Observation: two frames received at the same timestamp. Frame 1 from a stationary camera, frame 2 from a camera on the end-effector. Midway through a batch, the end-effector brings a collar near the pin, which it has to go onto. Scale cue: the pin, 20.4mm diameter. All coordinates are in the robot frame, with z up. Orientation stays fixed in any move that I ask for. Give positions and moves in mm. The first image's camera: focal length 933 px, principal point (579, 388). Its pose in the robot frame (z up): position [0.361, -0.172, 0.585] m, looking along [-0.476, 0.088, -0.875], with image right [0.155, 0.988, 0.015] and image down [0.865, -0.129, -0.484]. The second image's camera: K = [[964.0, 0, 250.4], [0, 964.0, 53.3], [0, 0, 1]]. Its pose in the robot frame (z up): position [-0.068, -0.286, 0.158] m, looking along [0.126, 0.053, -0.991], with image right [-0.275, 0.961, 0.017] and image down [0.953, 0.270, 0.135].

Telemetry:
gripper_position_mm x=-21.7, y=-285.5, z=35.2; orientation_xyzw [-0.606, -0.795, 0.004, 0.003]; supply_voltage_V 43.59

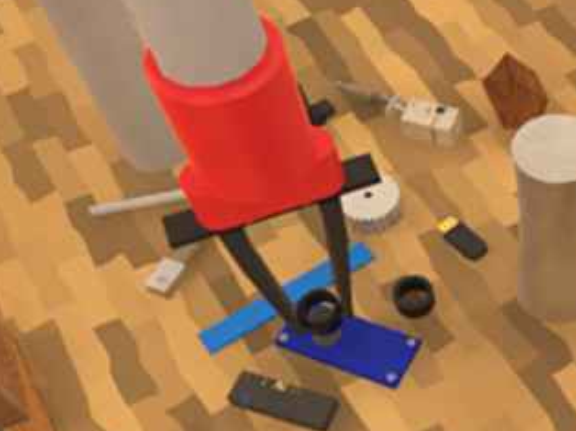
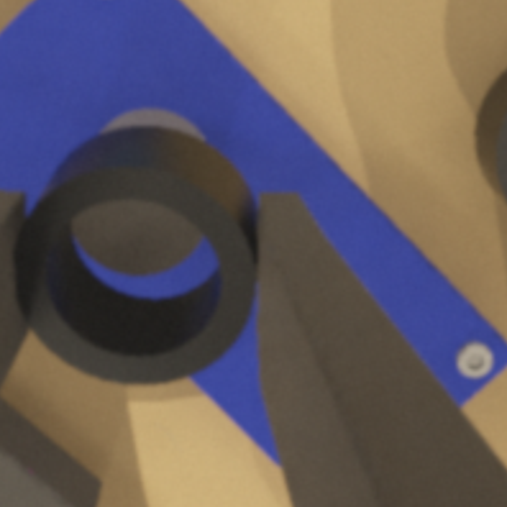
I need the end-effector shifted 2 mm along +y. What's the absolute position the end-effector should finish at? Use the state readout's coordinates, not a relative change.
x=-21.7, y=-283.5, z=35.2
